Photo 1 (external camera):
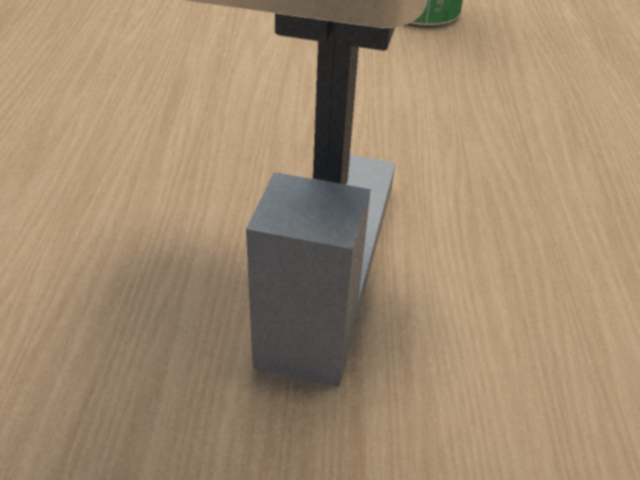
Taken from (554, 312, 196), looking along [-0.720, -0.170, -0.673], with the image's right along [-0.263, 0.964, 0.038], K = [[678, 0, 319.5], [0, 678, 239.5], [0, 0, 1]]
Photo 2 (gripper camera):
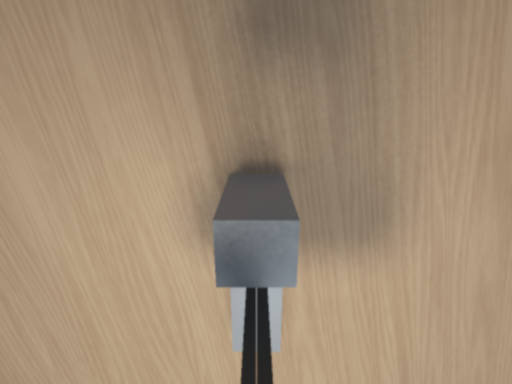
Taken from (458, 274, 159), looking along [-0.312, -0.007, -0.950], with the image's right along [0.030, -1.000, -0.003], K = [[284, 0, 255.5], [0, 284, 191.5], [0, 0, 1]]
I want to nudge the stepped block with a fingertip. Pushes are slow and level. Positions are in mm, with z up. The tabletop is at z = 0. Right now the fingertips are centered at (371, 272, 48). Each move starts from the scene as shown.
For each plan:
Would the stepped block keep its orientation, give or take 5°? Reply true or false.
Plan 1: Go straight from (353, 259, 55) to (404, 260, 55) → false
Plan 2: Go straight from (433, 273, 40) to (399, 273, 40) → true
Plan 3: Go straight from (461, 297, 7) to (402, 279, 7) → true
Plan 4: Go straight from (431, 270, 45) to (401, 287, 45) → false
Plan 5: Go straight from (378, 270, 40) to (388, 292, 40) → true
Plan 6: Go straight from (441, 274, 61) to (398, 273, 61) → true
